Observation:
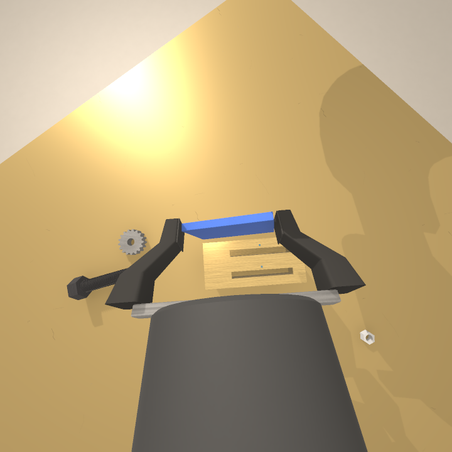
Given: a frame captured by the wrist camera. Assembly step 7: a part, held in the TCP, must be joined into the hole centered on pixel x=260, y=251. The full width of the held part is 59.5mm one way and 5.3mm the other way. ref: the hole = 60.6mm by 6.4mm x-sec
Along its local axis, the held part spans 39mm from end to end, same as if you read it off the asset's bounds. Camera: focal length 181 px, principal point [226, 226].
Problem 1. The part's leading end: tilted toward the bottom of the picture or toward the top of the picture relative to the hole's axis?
down
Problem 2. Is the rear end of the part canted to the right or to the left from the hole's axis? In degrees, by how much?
left, 13.4°
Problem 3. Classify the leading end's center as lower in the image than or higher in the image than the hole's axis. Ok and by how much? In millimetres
higher, 15.3 mm
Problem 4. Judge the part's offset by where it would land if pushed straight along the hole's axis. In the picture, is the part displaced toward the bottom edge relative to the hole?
No
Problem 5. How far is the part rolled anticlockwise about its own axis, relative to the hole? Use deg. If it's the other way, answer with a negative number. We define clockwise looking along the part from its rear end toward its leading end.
0.0
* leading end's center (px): [236, 232]
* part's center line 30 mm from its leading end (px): [228, 225]
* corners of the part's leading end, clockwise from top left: [203, 233], [273, 225], [274, 232], [203, 239]
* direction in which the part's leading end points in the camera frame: [0.25, 0.21, 0.94]
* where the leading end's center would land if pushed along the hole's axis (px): [235, 236]
